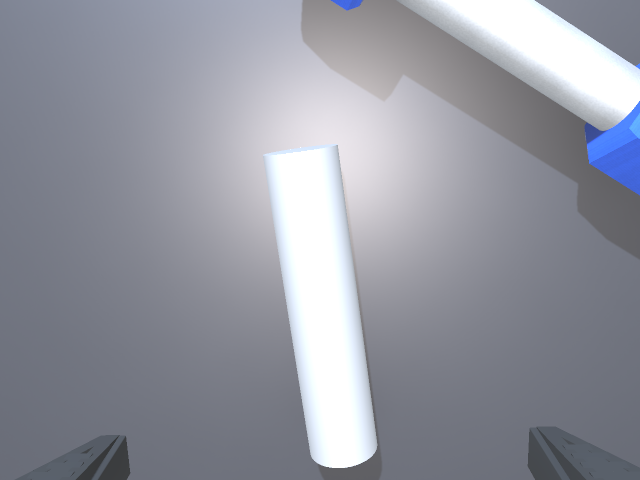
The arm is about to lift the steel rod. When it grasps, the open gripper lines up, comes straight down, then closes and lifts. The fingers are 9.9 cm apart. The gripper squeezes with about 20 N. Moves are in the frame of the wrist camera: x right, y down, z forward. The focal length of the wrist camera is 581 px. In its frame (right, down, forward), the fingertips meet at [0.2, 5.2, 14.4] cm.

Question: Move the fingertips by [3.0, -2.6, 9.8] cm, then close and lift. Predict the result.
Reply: It's held firmly, and lifts cleanly.

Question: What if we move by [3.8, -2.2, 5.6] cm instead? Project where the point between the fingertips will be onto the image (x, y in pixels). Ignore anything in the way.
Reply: [433, 328]
